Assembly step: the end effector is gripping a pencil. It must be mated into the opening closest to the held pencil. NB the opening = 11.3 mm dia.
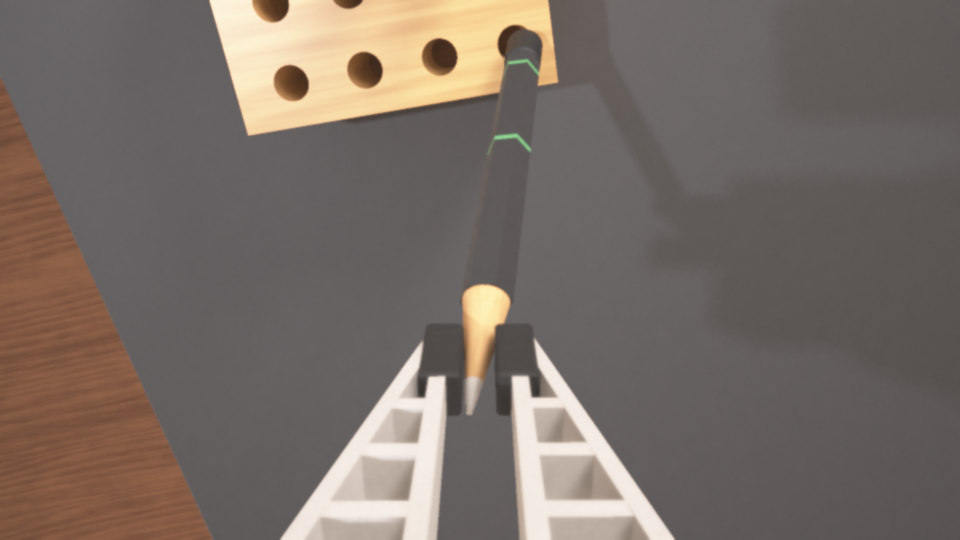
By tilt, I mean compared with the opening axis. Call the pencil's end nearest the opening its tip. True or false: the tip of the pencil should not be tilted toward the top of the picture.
True

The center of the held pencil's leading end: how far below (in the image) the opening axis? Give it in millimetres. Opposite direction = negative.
0.1

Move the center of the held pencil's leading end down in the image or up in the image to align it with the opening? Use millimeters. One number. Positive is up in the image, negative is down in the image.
0.1

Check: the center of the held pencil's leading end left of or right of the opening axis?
Right

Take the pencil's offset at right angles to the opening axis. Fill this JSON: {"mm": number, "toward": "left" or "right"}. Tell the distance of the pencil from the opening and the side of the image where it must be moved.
{"mm": 2.9, "toward": "left"}

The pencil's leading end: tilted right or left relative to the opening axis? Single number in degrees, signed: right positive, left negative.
7
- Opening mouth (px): [515, 43]
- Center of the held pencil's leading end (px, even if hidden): [525, 44]
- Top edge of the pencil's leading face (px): [525, 30]
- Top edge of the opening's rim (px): [515, 24]
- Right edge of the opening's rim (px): [533, 43]
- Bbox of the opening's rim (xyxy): [497, 24, 533, 62]
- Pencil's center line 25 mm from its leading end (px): [518, 86]
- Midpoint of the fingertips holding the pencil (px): [479, 342]
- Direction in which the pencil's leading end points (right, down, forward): [0.12, -0.71, 0.69]

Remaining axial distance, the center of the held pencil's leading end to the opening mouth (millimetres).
Hard to tell when looking along the axis: roughly 0 to 17 mm. A side view would settle it.
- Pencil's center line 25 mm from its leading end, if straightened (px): [530, 46]
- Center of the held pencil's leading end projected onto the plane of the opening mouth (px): [524, 44]
